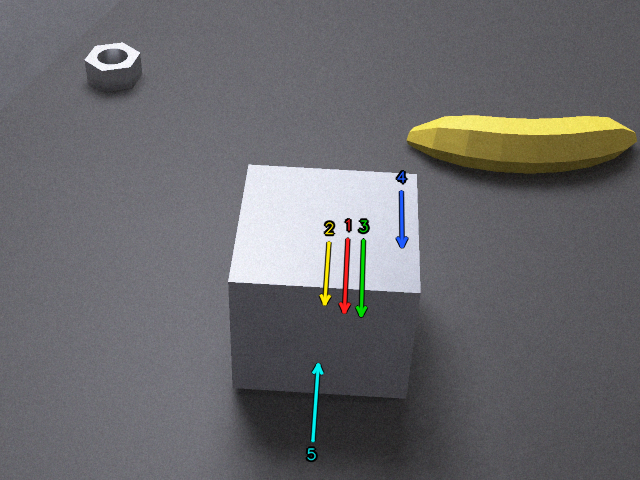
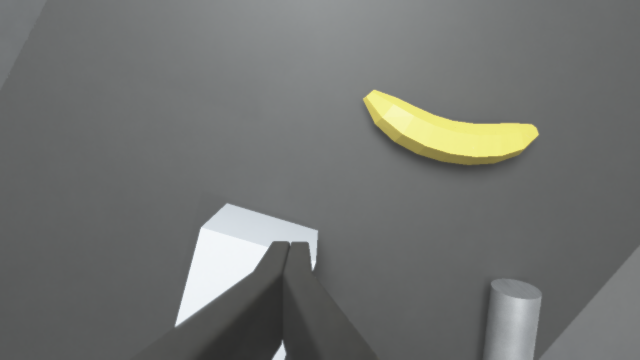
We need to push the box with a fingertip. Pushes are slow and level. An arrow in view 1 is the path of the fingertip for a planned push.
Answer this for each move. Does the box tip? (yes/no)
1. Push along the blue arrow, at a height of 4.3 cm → no
